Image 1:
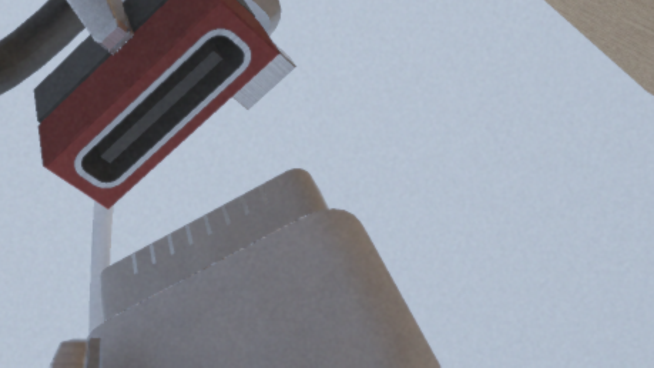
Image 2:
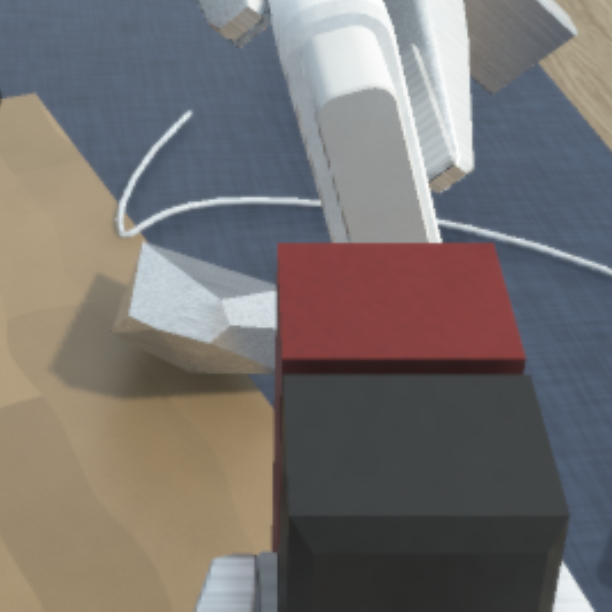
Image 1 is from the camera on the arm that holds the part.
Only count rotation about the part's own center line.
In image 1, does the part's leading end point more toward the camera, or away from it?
Away

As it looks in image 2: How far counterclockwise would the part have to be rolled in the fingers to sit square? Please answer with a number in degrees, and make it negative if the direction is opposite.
+30

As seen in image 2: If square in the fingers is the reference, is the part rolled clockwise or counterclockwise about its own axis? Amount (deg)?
30° clockwise

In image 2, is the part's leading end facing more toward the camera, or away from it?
Toward

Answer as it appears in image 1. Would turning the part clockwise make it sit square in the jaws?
Yes

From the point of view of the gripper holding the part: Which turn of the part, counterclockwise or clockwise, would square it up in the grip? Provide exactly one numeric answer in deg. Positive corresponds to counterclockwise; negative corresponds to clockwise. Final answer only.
-30
